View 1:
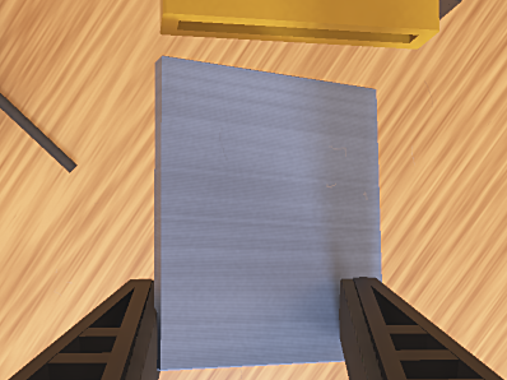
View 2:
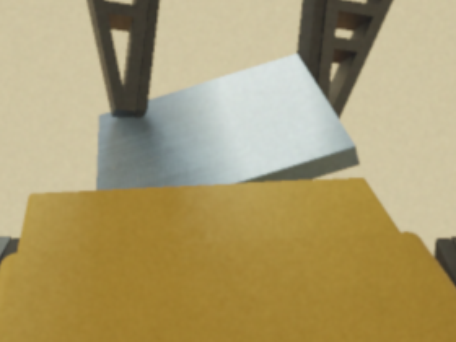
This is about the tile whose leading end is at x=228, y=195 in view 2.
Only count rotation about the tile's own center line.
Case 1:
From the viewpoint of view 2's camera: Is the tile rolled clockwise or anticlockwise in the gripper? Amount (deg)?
26.4 deg anticlockwise
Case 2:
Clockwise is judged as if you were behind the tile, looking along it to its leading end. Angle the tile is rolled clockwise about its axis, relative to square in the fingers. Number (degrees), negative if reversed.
26.4
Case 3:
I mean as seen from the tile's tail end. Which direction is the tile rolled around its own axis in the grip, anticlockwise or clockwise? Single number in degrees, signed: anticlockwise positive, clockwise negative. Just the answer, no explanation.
-26.4
